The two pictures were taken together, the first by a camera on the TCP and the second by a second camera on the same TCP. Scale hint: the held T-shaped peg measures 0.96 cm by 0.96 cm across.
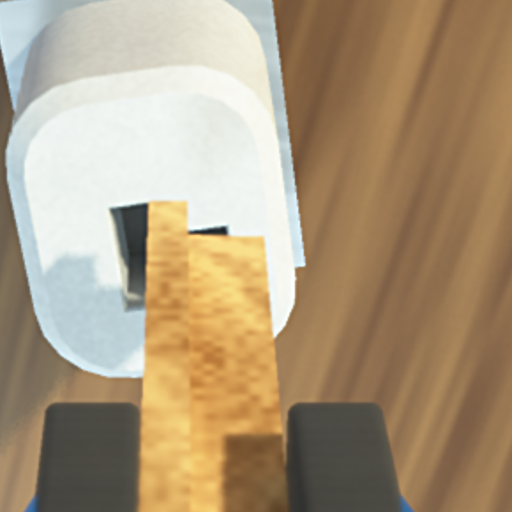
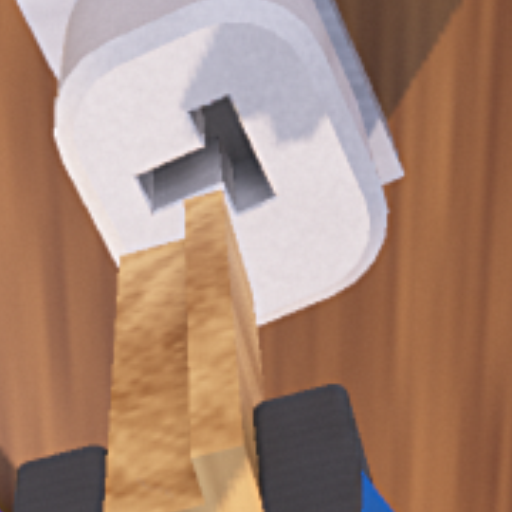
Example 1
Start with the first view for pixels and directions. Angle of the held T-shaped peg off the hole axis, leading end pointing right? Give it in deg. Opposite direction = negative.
0

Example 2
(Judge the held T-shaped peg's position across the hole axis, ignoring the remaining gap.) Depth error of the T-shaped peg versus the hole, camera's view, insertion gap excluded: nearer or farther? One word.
nearer

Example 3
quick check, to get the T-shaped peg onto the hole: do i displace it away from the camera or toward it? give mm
away from the camera, 3.7 mm

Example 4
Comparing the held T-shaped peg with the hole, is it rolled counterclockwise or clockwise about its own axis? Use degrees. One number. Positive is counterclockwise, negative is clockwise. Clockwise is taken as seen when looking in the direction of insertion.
-9

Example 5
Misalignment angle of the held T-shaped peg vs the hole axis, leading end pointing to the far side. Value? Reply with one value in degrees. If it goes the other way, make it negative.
-3

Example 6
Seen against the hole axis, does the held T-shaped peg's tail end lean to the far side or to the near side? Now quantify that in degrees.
3 deg to the far side

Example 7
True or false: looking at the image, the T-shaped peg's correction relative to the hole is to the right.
False

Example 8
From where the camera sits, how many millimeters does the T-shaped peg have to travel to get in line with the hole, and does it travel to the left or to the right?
2.9 mm, to the left
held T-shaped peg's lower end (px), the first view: (206, 252)
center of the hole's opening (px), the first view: (173, 252)
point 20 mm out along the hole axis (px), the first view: (174, 362)
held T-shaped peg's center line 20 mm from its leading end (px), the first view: (210, 382)
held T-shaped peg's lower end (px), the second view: (181, 257)
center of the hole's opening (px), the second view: (198, 171)
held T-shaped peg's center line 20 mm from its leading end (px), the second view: (183, 362)
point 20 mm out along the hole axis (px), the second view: (205, 273)
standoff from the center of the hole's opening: 7.8 mm
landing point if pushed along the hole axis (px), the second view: (179, 219)
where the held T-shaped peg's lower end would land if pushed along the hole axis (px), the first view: (204, 213)
